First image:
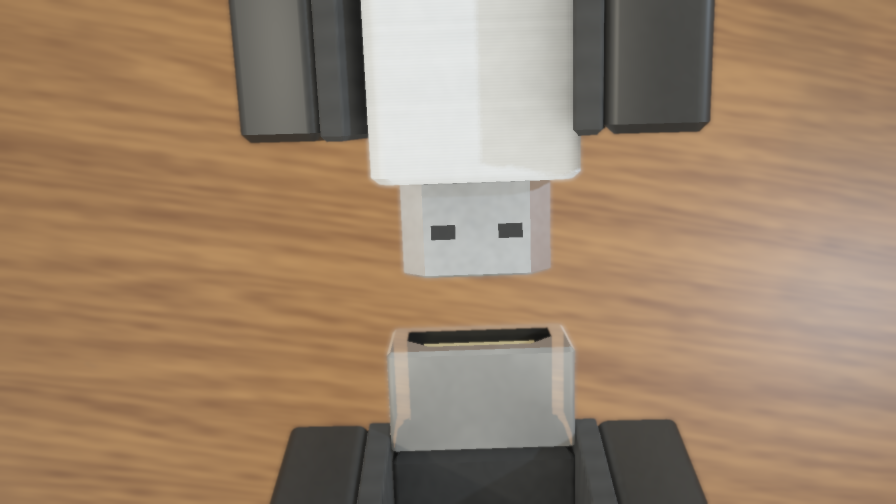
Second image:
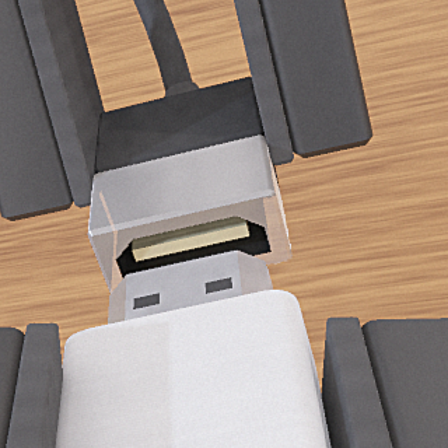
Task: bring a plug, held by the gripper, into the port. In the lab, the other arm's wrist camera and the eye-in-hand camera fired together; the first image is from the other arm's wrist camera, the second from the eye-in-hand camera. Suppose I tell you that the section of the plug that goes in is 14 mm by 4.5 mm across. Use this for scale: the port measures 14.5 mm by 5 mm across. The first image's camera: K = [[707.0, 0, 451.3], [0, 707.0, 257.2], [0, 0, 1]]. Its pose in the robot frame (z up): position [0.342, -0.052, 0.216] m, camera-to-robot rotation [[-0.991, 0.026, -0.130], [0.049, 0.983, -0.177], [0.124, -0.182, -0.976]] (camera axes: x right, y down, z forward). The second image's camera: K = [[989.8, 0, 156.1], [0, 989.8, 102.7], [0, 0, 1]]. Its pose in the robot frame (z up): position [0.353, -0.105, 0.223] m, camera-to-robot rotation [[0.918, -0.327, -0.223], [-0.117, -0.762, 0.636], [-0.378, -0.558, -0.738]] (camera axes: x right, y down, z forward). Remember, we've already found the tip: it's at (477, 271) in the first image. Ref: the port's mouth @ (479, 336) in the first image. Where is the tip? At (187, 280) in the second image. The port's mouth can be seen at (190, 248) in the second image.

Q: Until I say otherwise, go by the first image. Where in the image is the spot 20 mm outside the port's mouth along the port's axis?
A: (473, 136)
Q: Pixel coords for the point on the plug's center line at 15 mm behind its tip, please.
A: (472, 112)
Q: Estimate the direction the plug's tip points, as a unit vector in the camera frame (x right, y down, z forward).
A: [0.03, 0.98, 0.20]
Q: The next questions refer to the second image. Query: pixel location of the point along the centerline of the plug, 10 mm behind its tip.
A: (191, 363)
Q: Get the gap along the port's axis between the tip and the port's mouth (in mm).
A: 7
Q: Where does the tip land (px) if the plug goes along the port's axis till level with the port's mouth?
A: (185, 230)
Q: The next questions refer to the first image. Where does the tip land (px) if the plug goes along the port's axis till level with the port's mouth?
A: (479, 343)
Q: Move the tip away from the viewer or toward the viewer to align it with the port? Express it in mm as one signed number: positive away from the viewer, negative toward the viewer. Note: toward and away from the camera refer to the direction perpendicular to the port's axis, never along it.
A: +2
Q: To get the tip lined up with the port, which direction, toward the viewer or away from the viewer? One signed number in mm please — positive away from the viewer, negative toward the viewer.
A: +2
